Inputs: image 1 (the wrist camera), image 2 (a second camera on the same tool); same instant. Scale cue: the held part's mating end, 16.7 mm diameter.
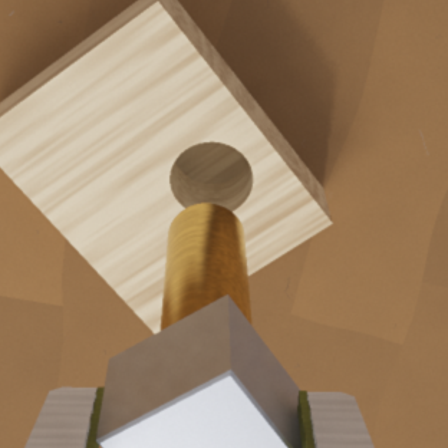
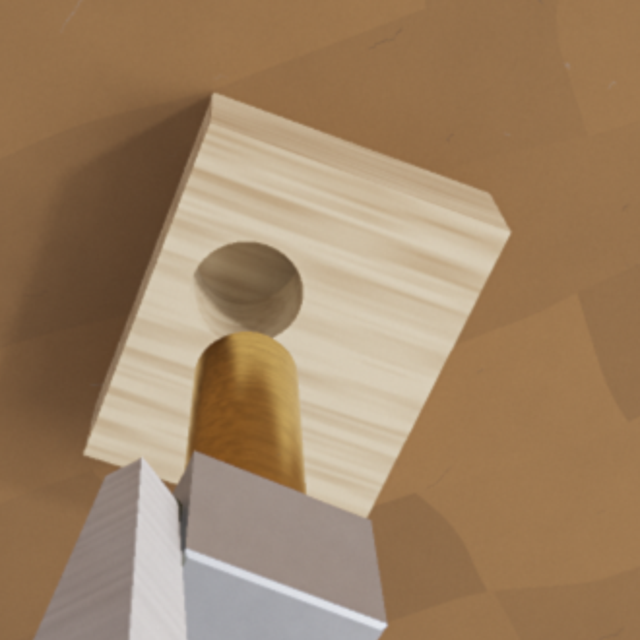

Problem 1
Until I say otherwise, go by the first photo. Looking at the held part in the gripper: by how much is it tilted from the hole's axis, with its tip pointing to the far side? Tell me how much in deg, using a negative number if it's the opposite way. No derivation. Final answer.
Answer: 0
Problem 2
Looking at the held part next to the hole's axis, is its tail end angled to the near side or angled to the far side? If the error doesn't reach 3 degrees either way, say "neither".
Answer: neither
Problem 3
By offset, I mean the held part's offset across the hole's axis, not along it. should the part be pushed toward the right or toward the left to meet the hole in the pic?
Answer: toward the right
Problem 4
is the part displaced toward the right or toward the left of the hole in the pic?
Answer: toward the left
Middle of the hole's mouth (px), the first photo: (211, 180)
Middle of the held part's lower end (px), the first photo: (206, 237)
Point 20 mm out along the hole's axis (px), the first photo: (211, 219)
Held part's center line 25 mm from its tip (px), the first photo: (206, 306)
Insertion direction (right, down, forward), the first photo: [0.00, -0.37, 0.93]
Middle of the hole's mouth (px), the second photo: (246, 293)
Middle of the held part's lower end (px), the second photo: (246, 378)
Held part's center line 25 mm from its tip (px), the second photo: (244, 467)
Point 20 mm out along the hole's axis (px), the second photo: (245, 346)
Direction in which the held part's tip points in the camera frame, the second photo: [0.00, -0.36, 0.93]
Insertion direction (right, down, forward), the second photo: [0.00, -0.37, 0.93]
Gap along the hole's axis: 29 mm
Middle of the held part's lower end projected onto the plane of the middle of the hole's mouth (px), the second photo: (247, 299)
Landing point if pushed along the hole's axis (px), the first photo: (207, 177)
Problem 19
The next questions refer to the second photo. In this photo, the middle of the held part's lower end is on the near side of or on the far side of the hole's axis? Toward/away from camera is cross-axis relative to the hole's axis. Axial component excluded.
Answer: Far side
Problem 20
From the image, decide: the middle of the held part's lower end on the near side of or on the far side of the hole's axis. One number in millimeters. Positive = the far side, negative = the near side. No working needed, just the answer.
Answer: +1
